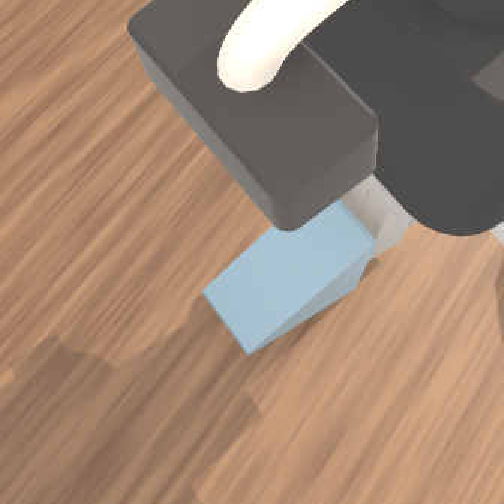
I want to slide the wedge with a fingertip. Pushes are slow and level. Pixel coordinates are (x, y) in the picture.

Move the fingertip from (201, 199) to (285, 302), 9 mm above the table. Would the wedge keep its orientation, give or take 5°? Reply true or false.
false
